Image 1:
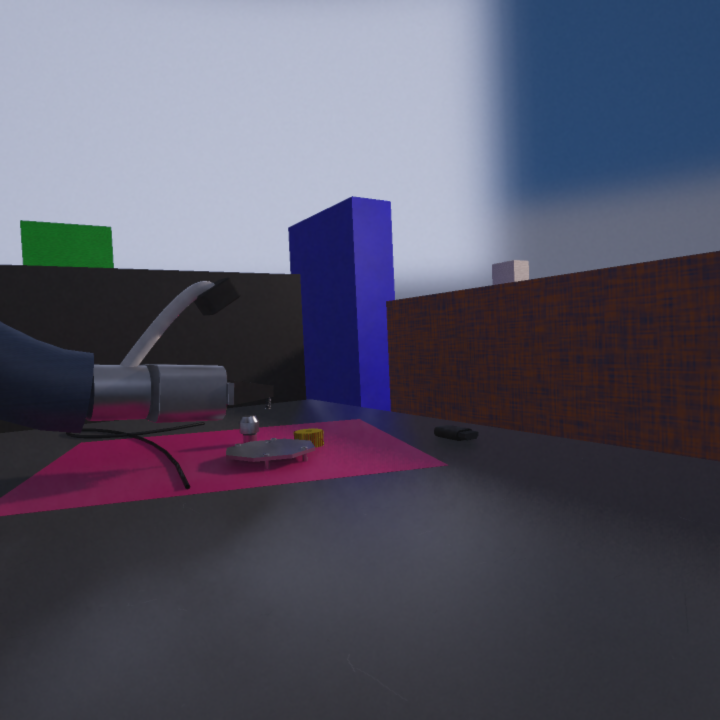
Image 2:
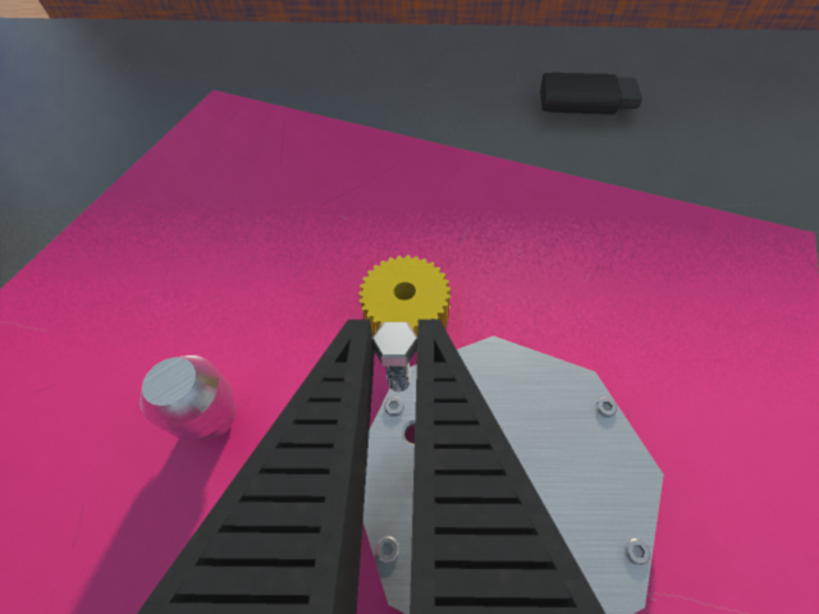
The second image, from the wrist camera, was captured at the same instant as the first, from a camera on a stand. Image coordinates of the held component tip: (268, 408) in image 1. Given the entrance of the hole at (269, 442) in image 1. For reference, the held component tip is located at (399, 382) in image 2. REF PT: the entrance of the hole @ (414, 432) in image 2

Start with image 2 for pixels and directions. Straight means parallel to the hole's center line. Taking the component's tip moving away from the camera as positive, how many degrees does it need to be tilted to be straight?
2°

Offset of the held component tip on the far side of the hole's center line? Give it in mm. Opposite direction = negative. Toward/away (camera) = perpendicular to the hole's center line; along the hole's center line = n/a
2

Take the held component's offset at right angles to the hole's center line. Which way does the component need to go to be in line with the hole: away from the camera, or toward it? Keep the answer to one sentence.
It needs to go toward the camera.
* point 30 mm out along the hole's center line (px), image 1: (267, 415)
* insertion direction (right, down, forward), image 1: [0.05, 1.00, 0.04]
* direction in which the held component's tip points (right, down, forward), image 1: [0.00, 1.00, 0.02]
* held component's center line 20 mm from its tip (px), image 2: (395, 343)
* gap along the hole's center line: 37 mm
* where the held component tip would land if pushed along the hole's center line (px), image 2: (405, 426)
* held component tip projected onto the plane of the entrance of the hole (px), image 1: (269, 441)

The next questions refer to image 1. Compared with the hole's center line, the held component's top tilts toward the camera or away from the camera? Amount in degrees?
0°
